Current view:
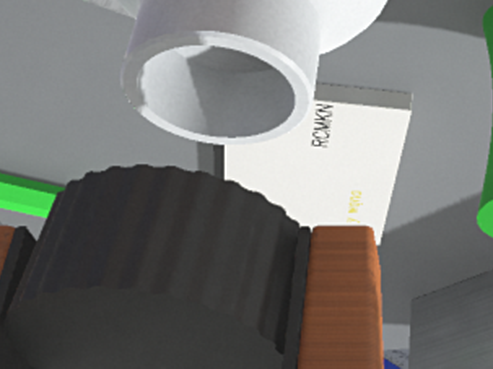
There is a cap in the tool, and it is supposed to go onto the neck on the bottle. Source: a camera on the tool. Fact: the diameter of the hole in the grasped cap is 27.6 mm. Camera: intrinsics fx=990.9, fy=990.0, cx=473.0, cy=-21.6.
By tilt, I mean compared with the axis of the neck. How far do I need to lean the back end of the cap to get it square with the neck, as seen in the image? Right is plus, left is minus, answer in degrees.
4°
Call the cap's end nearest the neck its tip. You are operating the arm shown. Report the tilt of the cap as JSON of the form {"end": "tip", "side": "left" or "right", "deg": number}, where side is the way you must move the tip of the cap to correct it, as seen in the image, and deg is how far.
{"end": "tip", "side": "left", "deg": 4}
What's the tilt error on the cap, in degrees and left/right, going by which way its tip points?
4° right
